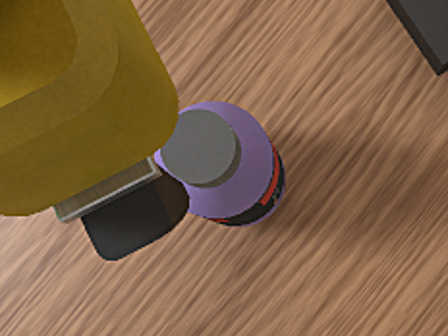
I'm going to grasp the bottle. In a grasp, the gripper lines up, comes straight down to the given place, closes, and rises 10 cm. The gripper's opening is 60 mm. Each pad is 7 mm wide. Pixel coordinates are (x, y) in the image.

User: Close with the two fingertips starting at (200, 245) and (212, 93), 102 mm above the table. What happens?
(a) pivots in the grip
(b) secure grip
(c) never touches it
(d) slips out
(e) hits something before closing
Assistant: b
